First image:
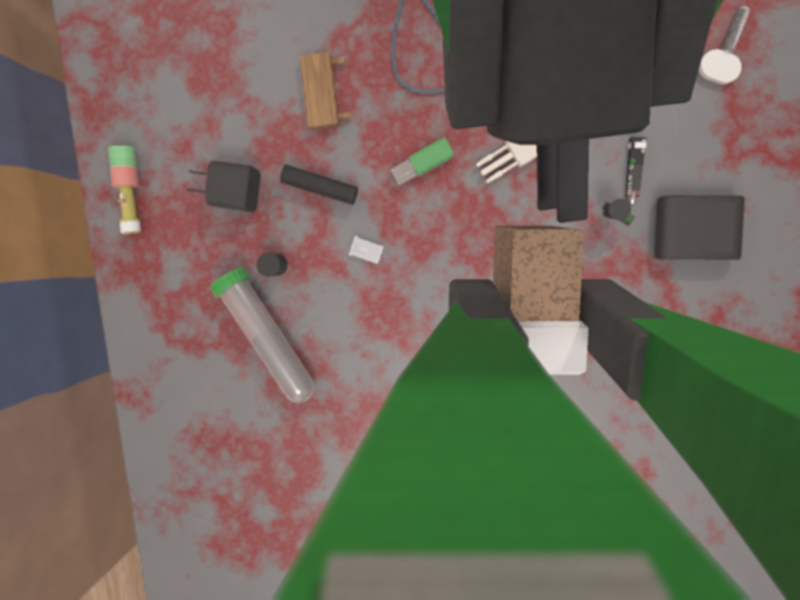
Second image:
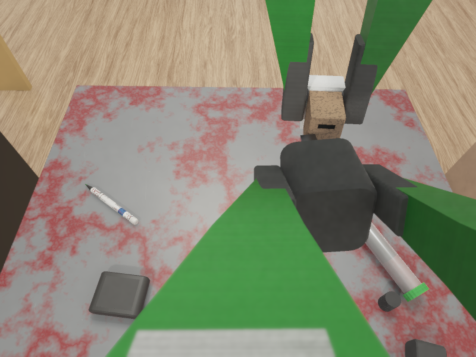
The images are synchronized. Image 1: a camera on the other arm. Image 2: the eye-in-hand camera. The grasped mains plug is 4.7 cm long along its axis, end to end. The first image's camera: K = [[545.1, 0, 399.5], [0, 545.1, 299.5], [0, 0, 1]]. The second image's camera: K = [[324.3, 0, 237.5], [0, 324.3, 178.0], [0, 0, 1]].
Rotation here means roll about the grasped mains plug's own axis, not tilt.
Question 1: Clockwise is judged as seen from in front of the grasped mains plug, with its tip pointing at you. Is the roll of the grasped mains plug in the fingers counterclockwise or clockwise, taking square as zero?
clockwise
